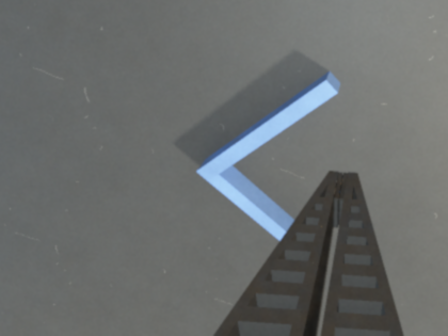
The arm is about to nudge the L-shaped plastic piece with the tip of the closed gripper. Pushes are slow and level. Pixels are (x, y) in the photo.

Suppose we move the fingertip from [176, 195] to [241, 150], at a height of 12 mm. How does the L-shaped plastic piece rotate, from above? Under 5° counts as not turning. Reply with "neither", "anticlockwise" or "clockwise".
clockwise

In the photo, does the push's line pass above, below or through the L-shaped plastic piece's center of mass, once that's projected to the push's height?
Above it

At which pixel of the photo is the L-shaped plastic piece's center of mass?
[265, 167]

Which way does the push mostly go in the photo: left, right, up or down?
right
